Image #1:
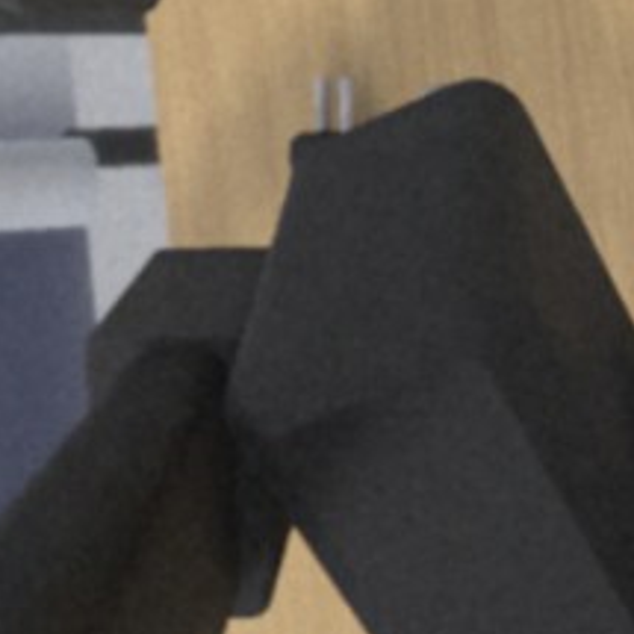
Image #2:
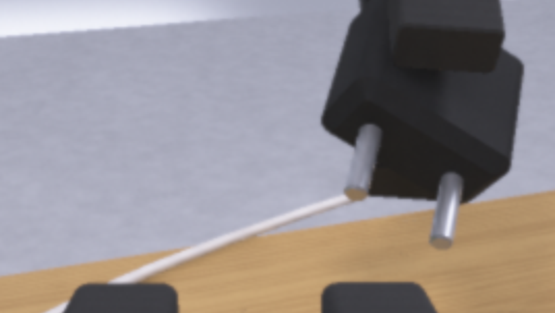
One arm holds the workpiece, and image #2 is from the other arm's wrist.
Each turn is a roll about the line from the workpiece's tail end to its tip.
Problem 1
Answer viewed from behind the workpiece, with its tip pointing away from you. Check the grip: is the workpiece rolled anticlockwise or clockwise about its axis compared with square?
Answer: anticlockwise

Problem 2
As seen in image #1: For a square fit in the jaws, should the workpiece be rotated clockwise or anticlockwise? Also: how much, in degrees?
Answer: 25° clockwise

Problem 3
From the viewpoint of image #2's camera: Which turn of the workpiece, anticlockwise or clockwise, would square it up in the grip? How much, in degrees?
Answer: 25° anticlockwise
